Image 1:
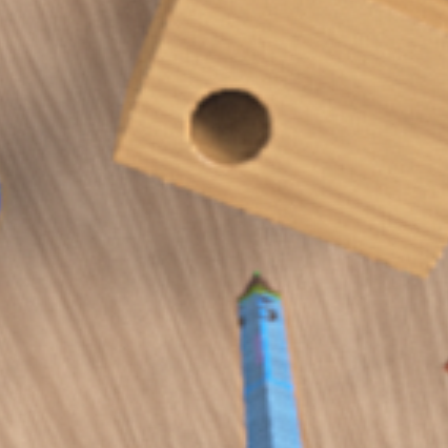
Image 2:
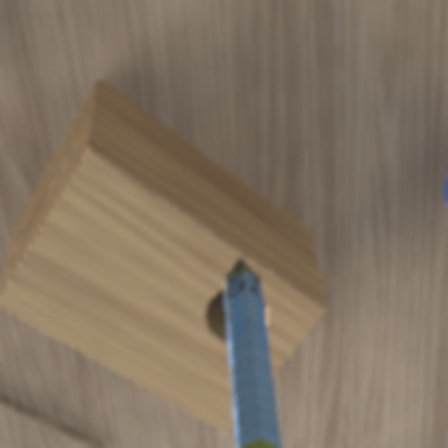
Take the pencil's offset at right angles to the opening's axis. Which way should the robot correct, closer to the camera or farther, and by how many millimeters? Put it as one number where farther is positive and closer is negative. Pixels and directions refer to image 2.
+25.0 mm
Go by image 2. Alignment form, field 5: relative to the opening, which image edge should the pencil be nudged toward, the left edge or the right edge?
Left edge
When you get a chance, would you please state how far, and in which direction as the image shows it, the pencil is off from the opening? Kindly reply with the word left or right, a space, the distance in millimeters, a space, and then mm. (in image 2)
right 2.2 mm
